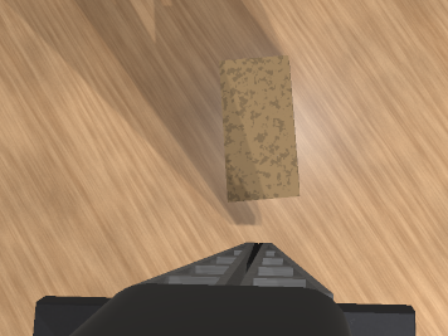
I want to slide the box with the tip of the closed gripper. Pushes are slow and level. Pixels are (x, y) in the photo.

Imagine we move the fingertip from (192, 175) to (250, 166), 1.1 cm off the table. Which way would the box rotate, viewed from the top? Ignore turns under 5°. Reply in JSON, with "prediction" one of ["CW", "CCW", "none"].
{"prediction": "CCW"}
